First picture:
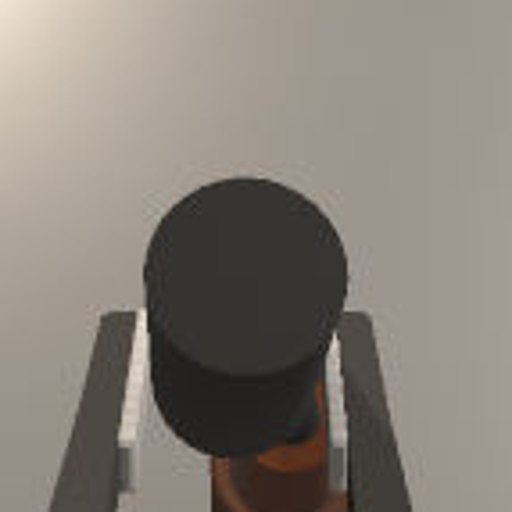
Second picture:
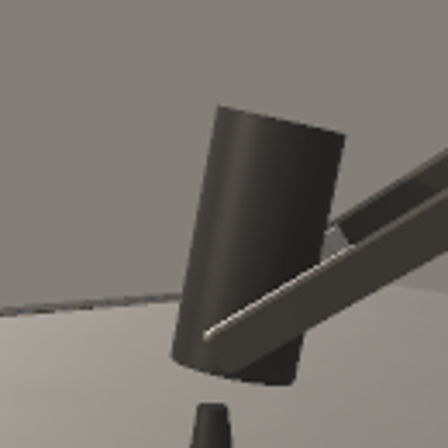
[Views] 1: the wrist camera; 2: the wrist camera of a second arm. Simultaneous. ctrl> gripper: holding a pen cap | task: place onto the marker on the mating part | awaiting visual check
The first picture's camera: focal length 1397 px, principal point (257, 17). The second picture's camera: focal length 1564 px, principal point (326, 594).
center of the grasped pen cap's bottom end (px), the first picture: (233, 375)
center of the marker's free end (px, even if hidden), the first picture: (292, 381)
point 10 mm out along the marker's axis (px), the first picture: (296, 343)
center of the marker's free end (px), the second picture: (212, 405)
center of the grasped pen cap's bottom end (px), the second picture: (232, 370)
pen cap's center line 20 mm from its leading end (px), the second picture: (259, 233)
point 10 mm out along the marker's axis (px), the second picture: (214, 339)
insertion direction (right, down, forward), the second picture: [-0.05, 0.95, 0.32]
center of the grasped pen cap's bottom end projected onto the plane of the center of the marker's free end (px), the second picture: (231, 416)
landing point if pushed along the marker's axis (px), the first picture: (233, 400)
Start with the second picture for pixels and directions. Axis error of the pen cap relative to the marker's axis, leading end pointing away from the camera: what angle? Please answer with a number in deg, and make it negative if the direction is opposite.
-2
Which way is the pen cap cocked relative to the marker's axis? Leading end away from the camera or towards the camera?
towards
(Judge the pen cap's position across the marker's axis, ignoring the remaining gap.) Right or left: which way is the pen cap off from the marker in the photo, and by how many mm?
Right, 3 mm
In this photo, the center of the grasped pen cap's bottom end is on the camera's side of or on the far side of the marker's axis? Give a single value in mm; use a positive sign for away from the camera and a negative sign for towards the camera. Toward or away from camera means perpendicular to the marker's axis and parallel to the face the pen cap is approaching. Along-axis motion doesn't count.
-7
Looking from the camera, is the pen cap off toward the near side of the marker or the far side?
Near side
